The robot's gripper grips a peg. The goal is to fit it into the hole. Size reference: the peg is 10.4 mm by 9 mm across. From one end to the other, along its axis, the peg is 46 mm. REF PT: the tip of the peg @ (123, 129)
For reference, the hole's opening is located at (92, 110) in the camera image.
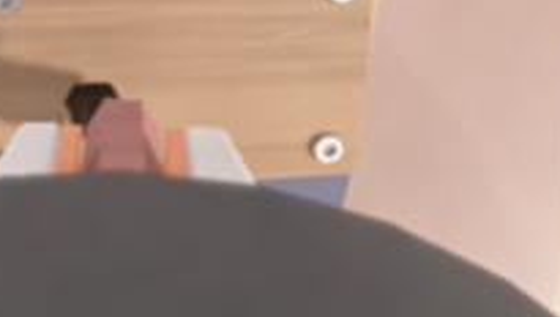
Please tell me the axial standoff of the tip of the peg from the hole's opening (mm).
8.6 mm
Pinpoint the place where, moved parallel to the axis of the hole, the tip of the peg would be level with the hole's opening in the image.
(116, 102)
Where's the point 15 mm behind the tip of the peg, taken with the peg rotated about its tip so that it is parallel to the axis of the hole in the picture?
(137, 183)
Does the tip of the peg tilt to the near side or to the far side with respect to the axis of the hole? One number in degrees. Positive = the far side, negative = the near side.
10
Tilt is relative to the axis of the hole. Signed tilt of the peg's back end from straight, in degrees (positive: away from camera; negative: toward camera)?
-10°
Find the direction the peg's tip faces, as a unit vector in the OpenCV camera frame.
[0.01, -0.19, 0.98]
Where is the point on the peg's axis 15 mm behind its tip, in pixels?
(121, 167)
